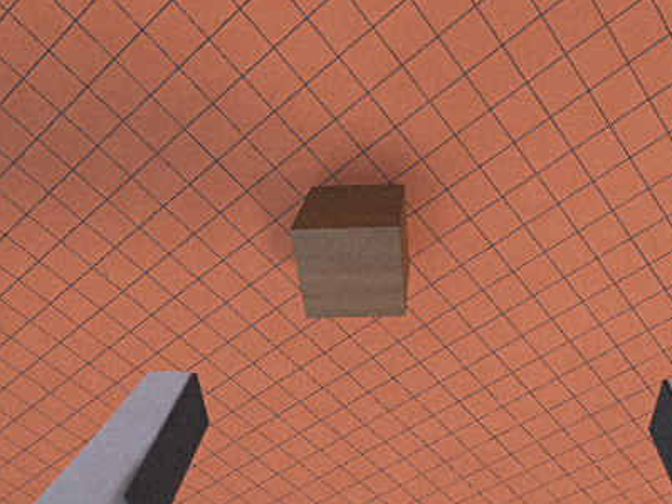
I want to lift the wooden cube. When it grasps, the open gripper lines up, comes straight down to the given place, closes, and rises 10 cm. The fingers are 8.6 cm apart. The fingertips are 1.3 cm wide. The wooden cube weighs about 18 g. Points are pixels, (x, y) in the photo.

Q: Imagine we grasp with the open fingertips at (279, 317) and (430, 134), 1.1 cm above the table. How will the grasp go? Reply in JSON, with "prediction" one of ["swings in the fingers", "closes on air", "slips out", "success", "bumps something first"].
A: {"prediction": "success"}
